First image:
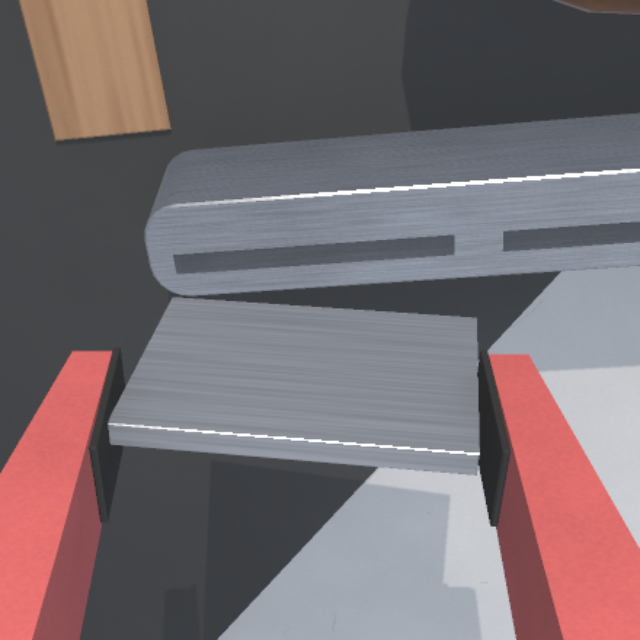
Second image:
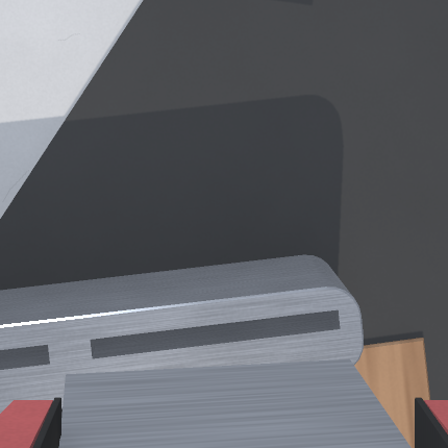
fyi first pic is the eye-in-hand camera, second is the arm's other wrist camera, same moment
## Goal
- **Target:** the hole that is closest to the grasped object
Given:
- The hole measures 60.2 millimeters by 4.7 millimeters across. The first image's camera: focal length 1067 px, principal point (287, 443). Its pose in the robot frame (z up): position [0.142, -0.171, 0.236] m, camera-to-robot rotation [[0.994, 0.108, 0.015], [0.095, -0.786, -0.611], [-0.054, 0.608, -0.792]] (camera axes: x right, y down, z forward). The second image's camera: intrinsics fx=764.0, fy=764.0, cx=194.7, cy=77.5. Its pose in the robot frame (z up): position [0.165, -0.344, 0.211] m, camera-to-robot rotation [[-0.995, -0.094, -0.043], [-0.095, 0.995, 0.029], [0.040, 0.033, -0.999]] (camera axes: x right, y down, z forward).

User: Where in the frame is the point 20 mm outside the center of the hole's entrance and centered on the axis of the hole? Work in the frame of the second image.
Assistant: (222, 368)
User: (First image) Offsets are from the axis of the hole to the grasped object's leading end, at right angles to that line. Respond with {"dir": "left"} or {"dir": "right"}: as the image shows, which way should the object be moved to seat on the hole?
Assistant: {"dir": "left"}
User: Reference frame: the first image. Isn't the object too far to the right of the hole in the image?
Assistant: Yes
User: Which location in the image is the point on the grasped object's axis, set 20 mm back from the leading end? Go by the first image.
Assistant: (309, 366)
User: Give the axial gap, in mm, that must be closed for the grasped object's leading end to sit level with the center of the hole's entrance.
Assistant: 24.7 mm
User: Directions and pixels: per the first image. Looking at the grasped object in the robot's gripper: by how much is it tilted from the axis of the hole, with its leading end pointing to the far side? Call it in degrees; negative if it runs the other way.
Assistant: 4
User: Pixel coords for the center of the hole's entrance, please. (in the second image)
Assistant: (215, 334)
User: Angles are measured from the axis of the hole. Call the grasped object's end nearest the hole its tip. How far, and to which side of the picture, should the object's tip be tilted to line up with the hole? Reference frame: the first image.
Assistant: 5° to the left
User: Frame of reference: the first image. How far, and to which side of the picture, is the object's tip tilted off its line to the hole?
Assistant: 5° to the right
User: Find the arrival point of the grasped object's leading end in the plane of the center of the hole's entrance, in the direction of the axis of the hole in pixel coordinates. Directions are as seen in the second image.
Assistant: (204, 332)
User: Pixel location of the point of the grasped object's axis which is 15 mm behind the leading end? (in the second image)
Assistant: (222, 414)
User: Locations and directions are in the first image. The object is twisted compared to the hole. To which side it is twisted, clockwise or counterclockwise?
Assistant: Clockwise
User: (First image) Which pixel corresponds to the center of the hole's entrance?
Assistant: (312, 254)
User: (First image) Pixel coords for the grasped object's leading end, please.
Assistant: (322, 316)
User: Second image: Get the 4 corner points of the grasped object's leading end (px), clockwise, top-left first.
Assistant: (65, 373), (349, 358), (348, 377), (65, 393)
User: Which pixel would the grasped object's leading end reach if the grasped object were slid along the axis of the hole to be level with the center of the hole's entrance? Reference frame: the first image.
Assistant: (325, 257)
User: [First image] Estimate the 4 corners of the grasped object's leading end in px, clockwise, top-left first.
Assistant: (172, 296), (476, 317), (474, 336), (173, 315)
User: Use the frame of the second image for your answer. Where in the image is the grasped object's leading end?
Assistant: (210, 375)
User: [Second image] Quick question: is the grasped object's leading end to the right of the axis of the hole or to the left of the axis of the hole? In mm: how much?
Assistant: left, 2.6 mm
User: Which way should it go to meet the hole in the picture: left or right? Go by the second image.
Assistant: Right
